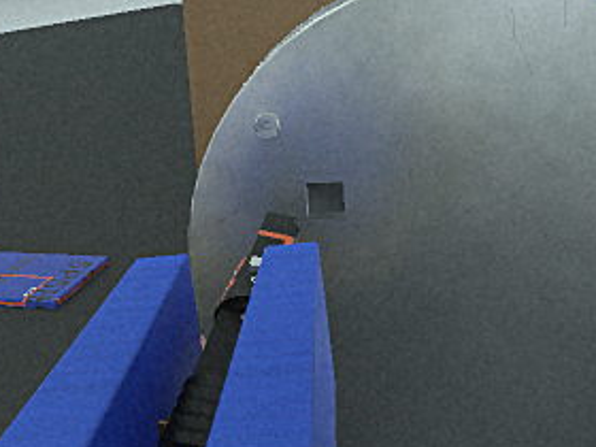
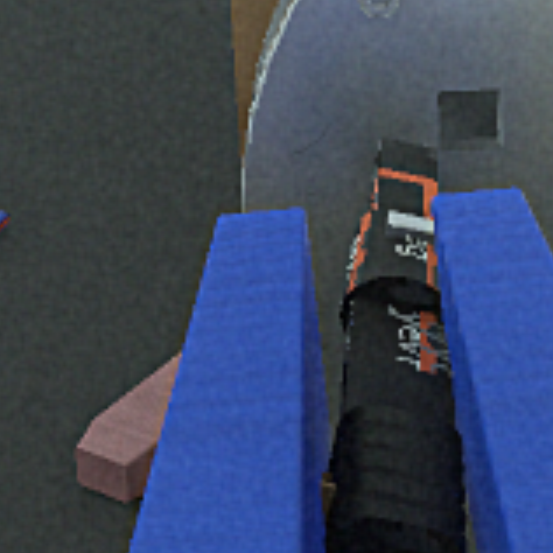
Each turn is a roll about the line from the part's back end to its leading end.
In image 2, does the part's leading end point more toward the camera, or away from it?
away

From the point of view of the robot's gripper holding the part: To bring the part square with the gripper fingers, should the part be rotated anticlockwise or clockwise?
anticlockwise

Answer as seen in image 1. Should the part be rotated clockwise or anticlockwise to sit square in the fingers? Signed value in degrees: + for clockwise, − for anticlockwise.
-16

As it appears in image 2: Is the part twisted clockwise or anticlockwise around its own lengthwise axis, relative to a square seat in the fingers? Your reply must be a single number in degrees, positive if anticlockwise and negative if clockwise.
-16

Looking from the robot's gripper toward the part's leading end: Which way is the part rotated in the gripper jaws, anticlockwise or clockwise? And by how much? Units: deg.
16 degrees clockwise
